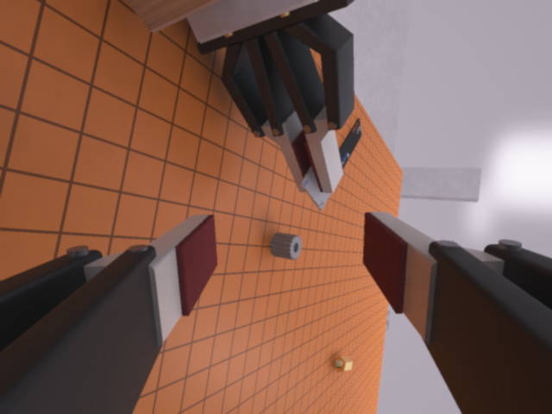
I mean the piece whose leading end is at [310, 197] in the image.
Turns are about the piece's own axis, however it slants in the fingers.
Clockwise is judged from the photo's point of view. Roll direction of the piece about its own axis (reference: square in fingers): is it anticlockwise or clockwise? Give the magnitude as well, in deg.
20° anticlockwise
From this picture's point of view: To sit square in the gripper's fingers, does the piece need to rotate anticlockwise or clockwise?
Clockwise
